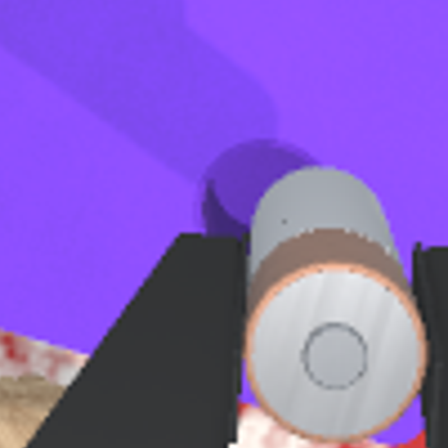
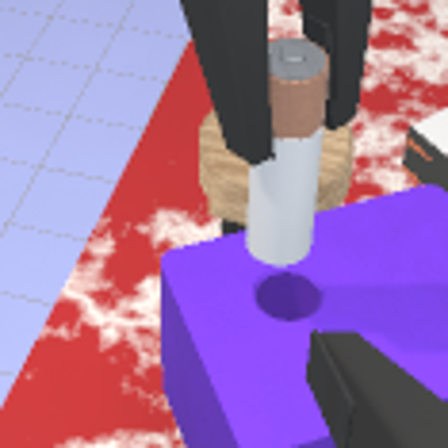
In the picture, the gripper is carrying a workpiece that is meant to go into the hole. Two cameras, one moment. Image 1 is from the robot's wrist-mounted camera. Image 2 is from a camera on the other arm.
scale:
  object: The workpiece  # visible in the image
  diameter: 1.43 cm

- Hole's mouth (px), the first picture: (265,211)
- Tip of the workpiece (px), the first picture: (319,233)
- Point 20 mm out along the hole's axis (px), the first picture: (264,243)
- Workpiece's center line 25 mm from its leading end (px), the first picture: (326,284)
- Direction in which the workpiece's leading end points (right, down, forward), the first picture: [0.00, -0.03, 1.00]
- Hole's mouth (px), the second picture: (288,293)
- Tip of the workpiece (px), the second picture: (278,242)
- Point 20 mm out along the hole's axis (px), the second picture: (294,233)
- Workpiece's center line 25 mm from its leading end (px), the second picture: (285,157)
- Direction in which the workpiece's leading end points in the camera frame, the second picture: [0.08, 0.76, 0.65]
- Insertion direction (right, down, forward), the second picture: [0.08, 0.76, 0.65]
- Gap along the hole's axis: 21.9 mm
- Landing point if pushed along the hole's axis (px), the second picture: (272,308)
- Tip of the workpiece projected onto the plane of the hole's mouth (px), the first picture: (314,199)

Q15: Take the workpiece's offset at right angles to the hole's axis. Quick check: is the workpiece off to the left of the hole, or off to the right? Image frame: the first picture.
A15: It's off to the right.

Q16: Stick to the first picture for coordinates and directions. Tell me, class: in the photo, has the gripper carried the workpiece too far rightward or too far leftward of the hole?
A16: It has carried it too far rightward.

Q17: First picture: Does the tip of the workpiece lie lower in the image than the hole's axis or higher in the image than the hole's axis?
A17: Higher

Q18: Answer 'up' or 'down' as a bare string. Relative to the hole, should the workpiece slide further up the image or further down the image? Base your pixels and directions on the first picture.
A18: down

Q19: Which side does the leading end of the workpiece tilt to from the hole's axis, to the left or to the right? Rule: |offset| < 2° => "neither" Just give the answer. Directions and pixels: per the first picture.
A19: neither

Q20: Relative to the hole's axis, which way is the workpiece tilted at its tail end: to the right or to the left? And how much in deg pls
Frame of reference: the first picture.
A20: 0°

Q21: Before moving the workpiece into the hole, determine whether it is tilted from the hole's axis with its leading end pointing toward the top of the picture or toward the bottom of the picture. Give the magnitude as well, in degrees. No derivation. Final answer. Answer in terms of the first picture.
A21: 0°
